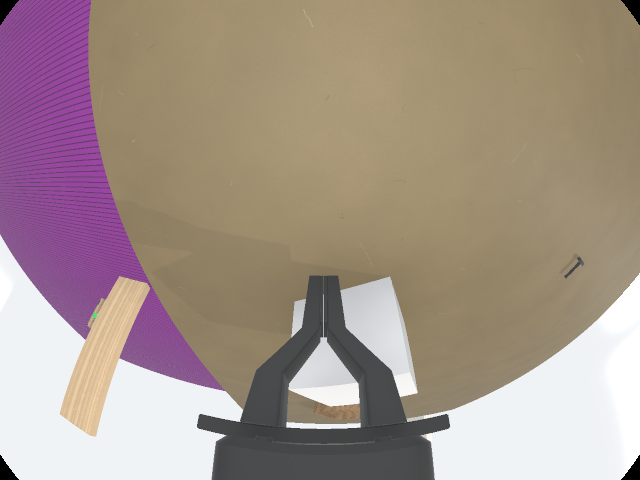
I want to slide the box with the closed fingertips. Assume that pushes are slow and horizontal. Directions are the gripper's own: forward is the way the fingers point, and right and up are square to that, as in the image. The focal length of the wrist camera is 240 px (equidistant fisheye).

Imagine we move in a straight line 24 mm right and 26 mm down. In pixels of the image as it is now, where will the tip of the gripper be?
[364, 311]

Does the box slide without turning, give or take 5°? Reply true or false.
false
